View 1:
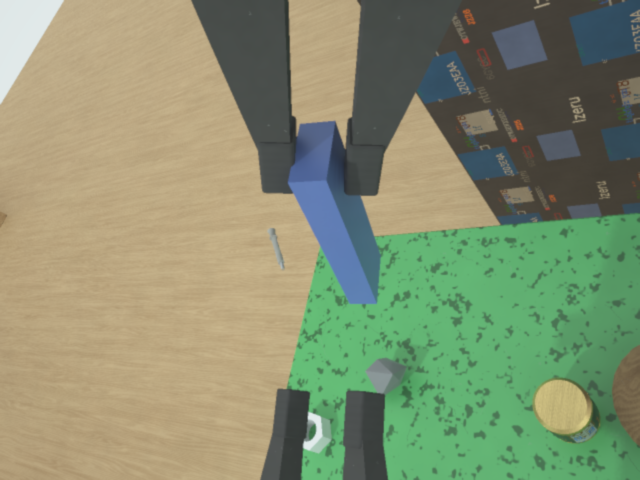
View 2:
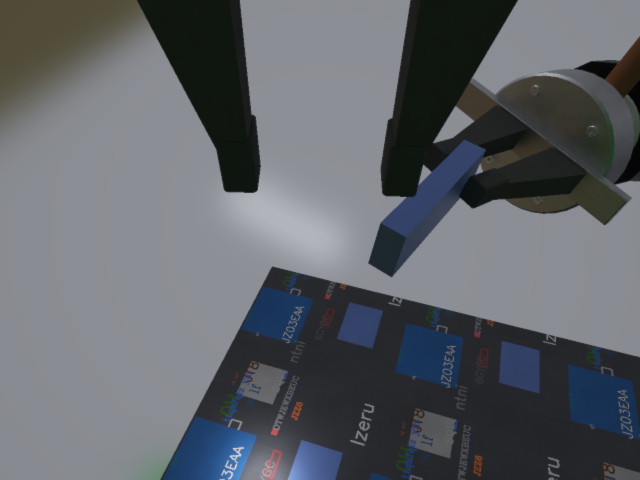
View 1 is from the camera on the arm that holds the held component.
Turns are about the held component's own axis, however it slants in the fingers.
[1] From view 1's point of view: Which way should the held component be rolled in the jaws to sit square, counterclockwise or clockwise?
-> Counterclockwise
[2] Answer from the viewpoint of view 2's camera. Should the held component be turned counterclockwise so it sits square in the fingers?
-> No
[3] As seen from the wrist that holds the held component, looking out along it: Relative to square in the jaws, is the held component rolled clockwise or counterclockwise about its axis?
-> Clockwise
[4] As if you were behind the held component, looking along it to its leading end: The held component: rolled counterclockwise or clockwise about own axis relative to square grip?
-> Clockwise
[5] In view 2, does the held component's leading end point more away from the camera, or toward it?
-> Toward
